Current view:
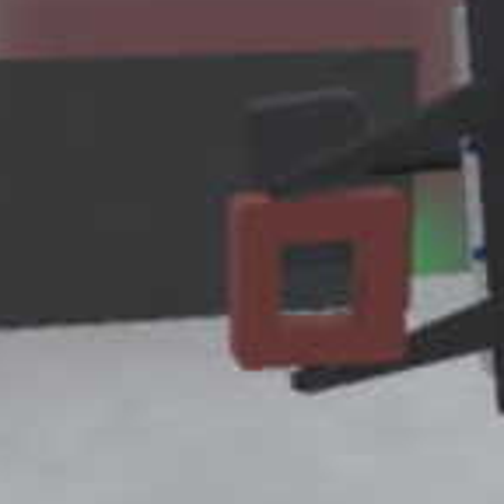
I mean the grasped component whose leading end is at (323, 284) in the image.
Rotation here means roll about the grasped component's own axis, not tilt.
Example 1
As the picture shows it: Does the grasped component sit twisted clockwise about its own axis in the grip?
yes

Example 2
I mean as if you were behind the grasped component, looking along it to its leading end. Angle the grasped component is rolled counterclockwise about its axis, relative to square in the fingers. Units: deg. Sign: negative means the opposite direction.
+7

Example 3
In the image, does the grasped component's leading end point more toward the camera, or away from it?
toward

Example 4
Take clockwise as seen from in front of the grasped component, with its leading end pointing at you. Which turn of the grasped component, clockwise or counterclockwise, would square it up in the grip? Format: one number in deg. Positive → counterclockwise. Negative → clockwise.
+7

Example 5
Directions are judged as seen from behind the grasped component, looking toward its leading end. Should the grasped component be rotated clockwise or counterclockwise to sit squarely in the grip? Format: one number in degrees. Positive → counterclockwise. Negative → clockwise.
-7
